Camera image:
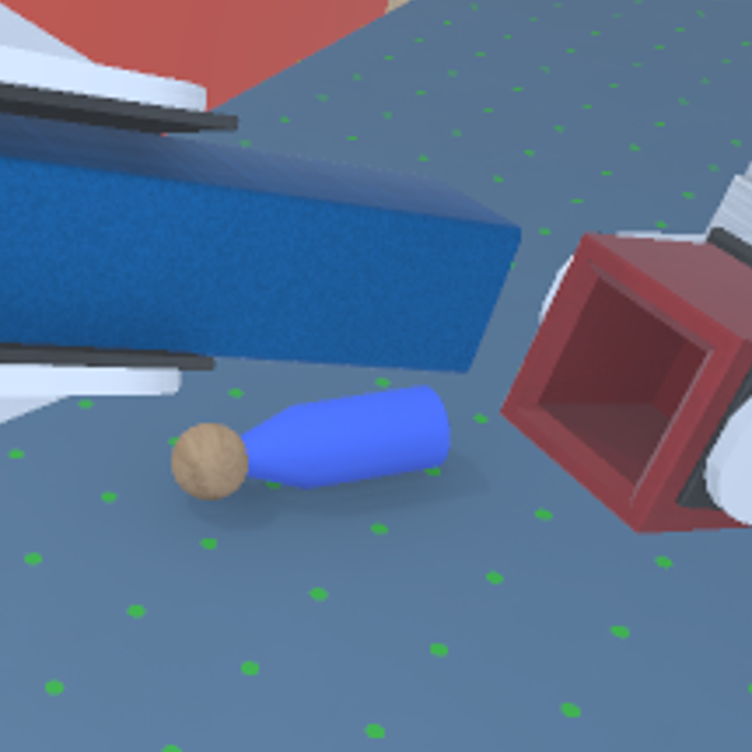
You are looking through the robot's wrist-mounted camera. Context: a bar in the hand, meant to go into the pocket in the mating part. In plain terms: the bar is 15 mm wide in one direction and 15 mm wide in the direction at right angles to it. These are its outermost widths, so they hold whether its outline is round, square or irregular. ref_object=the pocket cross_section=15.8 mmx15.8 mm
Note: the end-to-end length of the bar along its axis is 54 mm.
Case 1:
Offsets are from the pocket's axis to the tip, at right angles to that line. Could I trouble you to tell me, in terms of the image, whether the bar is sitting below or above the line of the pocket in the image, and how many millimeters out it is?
Above, 10 mm
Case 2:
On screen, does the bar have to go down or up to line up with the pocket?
Down
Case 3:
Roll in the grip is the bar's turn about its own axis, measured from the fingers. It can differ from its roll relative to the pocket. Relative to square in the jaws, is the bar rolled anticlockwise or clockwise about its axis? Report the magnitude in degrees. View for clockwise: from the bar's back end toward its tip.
19 deg clockwise
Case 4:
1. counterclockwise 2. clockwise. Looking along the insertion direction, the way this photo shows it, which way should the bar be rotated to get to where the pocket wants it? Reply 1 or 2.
2
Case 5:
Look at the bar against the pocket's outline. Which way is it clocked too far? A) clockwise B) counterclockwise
B
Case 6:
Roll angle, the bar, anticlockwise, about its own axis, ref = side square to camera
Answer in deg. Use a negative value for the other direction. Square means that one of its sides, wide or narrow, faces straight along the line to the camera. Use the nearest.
-19
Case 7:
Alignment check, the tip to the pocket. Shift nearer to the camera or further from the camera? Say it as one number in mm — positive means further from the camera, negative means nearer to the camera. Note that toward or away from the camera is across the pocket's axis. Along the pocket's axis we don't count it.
-2
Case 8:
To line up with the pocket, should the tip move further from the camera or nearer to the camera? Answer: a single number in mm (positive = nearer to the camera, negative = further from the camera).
2
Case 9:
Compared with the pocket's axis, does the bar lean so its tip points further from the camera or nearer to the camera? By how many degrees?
1 deg nearer
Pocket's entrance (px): (607, 380)
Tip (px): (447, 273)
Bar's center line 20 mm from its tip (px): (276, 254)
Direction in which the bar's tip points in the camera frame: [0.88, 0.04, 0.48]
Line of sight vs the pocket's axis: 41 deg
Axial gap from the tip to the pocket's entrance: 21 mm
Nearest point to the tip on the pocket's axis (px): (452, 377)
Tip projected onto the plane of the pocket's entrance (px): (601, 284)
